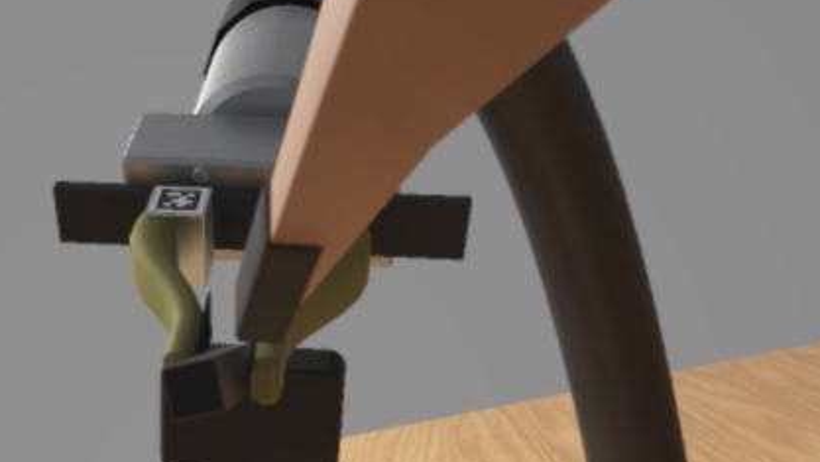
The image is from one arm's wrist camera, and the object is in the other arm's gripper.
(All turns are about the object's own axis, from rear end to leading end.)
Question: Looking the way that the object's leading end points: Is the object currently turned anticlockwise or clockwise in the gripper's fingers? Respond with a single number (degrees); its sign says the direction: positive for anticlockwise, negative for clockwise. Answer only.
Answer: -16
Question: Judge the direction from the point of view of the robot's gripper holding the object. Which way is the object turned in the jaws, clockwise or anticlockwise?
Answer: Clockwise
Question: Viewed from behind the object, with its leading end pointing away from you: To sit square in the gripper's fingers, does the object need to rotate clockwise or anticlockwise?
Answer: Anticlockwise
